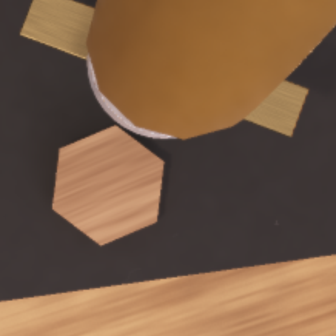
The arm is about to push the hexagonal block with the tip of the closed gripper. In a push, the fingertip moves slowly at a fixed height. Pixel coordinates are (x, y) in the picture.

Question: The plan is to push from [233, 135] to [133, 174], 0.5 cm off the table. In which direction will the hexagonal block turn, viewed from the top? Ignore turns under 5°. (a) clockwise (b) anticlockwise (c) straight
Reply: c
